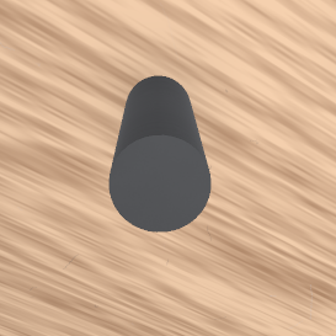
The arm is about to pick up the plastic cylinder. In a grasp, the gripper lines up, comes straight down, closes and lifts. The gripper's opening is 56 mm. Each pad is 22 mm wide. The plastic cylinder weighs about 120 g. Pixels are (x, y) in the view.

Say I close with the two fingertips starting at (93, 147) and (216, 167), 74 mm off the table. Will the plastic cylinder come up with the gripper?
Yes
